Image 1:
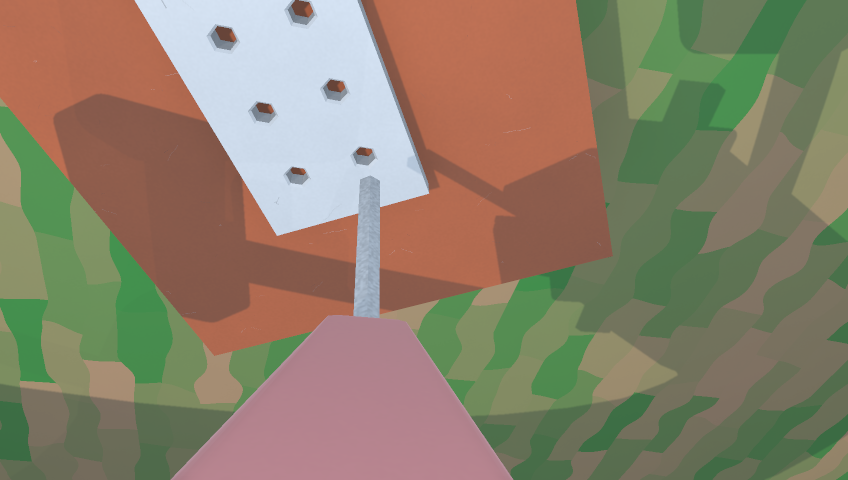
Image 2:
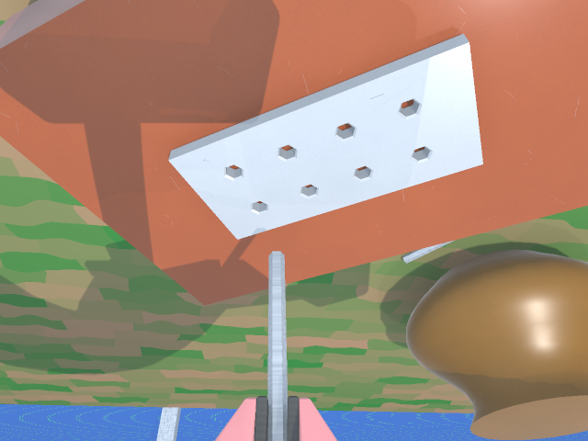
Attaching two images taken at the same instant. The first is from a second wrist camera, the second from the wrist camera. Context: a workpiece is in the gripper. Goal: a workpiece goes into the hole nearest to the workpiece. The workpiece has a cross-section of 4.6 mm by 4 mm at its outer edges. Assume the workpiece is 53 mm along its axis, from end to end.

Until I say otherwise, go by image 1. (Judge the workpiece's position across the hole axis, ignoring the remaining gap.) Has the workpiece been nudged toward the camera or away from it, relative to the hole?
Toward it
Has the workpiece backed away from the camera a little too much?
No
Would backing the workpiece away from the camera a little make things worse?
No
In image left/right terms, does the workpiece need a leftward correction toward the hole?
Yes
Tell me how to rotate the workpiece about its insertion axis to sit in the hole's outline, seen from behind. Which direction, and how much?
Counterclockwise, 24 degrees
